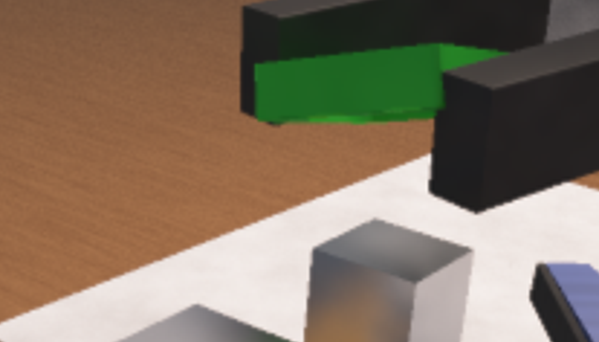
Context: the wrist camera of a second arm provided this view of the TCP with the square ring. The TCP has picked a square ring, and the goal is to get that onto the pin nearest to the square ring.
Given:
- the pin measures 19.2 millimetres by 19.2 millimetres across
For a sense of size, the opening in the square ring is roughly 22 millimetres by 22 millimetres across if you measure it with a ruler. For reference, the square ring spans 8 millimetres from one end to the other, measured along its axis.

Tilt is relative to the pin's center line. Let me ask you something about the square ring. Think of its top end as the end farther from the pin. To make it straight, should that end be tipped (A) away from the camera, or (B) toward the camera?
B
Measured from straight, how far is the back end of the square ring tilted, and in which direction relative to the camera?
18.2°, away from the camera
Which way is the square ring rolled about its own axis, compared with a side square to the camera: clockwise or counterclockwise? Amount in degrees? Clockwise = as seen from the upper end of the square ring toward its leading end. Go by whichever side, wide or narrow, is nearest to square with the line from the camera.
clockwise, 30.4°
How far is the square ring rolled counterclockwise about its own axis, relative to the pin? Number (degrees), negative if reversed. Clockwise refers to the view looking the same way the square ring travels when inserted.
-0.6
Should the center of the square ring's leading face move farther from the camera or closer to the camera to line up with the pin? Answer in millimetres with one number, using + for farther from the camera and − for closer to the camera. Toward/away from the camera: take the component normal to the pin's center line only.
4.1
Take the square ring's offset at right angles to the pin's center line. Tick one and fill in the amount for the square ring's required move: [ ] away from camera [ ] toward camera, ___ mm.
Away from camera, 4.1 mm
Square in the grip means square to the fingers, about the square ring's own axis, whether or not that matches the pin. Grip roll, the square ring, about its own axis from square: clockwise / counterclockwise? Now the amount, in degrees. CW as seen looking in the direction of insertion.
counterclockwise, 11.4°
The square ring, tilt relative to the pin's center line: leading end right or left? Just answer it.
right
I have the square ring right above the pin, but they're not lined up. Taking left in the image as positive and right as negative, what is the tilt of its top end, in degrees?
8.6°
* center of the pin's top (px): (394, 248)
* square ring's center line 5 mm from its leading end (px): (395, 83)
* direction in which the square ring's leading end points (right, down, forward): [0.04, 1.00, 0.07]
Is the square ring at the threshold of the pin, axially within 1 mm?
no
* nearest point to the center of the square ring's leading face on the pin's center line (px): (411, 111)
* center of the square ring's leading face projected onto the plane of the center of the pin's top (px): (379, 256)
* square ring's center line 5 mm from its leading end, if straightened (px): (399, 84)
